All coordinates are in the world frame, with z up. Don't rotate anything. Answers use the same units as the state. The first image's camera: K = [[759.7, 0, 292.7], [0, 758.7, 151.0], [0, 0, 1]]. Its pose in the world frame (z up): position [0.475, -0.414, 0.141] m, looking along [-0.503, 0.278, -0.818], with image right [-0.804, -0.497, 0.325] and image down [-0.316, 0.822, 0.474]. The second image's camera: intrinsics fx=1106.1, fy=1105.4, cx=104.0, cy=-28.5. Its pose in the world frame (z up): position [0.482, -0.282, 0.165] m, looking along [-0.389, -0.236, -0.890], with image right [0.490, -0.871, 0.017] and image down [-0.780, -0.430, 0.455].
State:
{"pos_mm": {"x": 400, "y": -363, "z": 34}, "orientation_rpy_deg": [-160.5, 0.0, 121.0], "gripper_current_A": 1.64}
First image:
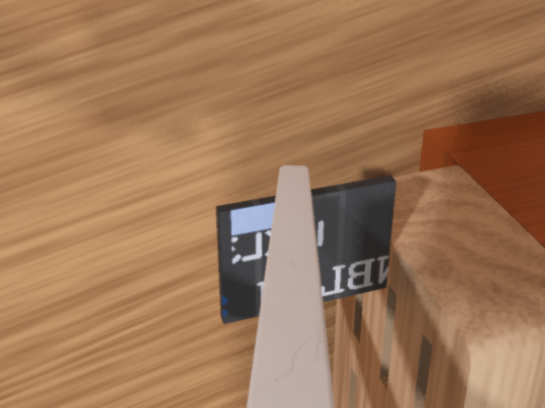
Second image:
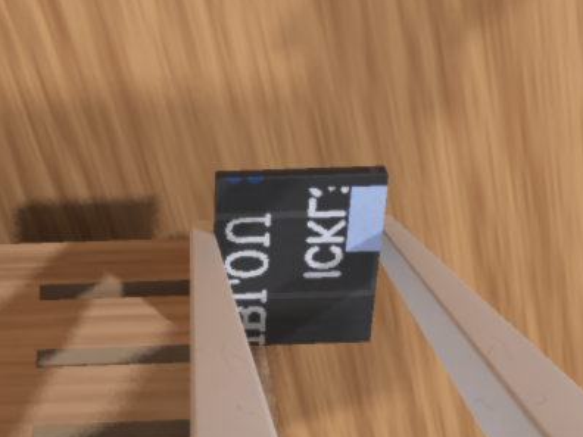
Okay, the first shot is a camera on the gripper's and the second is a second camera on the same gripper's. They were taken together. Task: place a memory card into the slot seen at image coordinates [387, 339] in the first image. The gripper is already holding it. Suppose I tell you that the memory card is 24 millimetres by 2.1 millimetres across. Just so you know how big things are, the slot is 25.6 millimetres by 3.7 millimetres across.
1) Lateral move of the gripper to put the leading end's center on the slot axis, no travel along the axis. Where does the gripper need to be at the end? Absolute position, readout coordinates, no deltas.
{"x": 386, "y": -340, "z": 34}
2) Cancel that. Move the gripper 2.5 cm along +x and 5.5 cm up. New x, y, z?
{"x": 425, "y": -363, "z": 89}
